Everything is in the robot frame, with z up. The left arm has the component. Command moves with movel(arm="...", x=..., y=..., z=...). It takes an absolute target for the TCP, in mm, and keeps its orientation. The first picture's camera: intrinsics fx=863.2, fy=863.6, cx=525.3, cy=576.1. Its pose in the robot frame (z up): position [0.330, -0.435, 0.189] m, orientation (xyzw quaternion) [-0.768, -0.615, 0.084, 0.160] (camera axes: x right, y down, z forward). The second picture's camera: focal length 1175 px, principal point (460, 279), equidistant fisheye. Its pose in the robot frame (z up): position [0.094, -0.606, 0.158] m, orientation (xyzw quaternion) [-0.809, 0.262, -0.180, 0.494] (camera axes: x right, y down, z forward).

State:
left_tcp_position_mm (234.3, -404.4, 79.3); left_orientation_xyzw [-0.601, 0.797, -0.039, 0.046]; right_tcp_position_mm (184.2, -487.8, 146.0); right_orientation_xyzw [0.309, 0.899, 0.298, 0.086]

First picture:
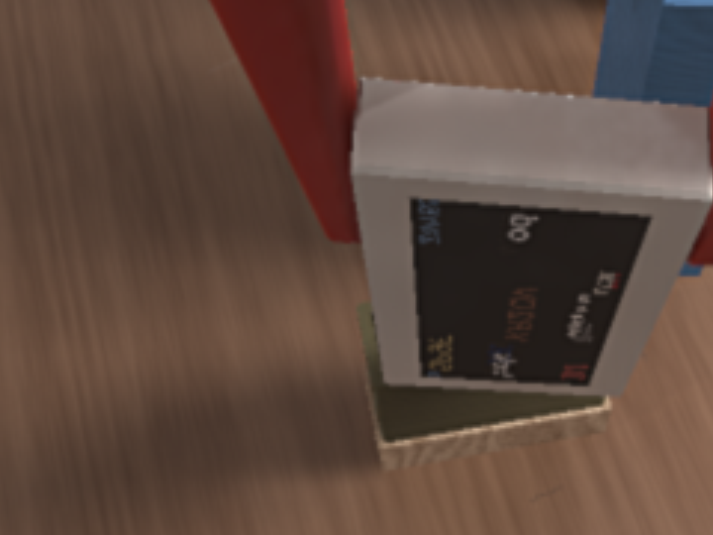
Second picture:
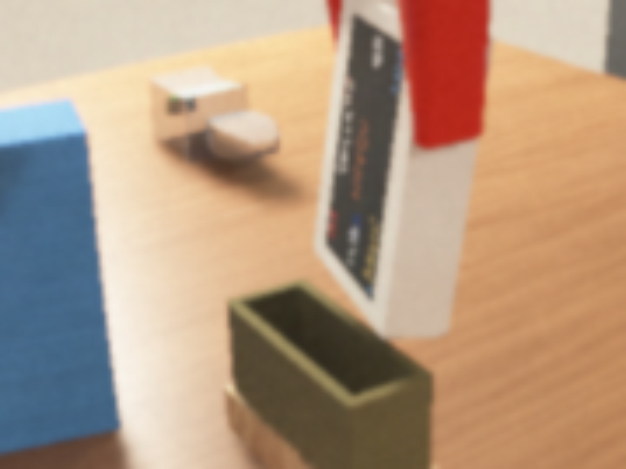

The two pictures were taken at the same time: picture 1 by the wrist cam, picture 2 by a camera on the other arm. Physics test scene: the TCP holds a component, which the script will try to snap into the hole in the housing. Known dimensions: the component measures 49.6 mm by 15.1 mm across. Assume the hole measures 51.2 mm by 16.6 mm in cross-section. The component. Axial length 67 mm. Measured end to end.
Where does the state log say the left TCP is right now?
(234.3, -404.4, 79.3)
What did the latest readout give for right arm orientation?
[0.309, 0.899, 0.298, 0.086]
